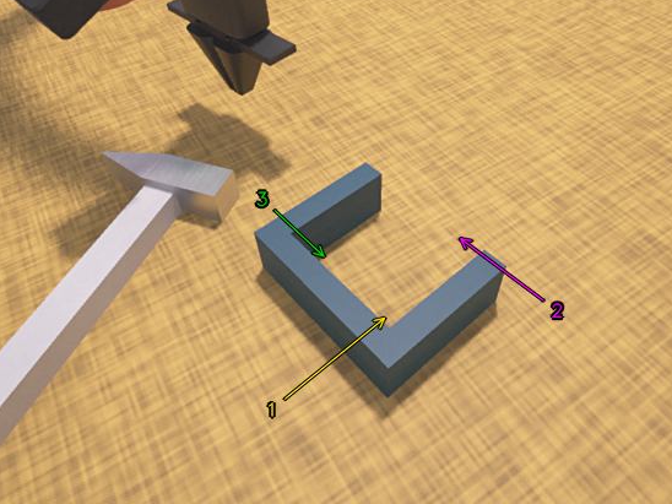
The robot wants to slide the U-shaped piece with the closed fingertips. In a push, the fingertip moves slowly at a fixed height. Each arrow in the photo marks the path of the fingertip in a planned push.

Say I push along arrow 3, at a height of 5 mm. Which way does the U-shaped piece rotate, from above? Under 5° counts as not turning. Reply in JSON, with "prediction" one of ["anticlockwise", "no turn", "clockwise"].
{"prediction": "no turn"}
